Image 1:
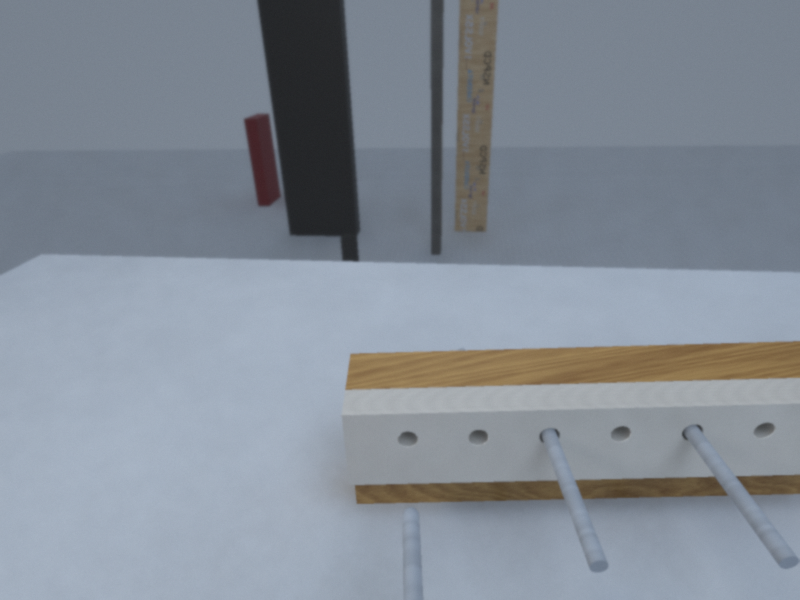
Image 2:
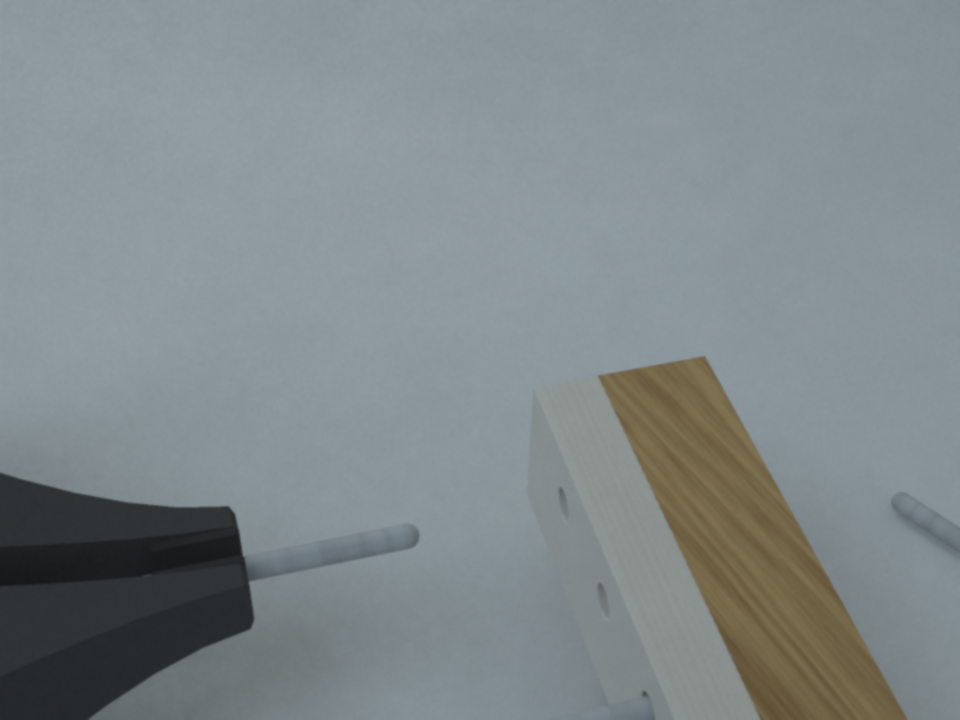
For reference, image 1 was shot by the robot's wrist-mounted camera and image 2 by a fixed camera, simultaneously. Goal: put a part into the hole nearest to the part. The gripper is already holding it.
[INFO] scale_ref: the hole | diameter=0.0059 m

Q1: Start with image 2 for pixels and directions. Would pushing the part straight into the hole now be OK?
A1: Yes. It's lined up and straight, so guide it straight in.
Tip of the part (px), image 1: (410, 509)
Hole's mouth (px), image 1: (407, 439)
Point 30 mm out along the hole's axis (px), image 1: (410, 525)
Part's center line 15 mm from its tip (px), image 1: (412, 563)
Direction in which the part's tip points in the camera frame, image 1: [0.00, -0.47, 0.88]
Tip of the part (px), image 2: (419, 533)
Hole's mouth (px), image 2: (563, 504)
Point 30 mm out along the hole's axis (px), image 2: (391, 538)
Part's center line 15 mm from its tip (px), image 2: (330, 551)
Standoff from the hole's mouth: 25 mm
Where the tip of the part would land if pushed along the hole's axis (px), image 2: (563, 505)
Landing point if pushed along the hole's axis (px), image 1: (408, 439)

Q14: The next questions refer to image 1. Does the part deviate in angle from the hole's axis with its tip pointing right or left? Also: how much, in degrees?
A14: 0°
